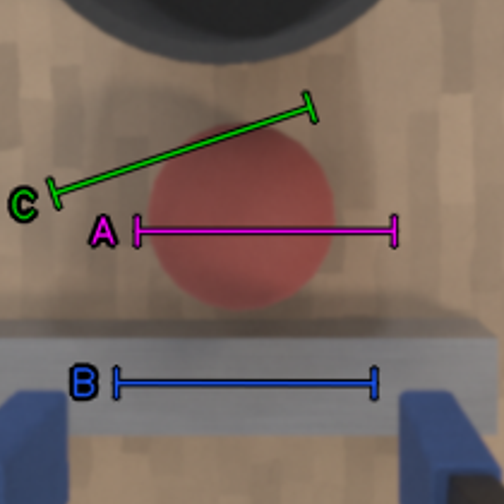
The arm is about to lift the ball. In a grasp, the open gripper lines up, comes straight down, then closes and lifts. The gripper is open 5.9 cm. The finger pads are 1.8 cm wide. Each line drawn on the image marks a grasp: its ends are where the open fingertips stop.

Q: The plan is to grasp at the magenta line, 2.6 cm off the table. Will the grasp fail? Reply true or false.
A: false
